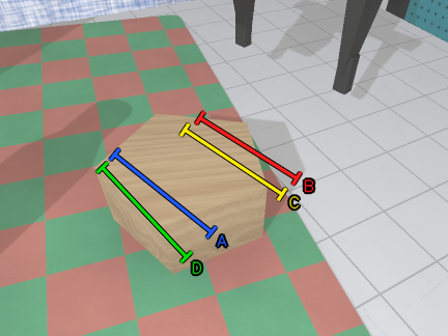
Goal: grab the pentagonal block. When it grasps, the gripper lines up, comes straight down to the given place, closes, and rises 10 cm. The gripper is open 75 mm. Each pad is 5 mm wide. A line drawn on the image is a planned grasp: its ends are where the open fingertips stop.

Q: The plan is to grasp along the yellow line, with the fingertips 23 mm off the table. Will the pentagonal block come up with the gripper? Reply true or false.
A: false
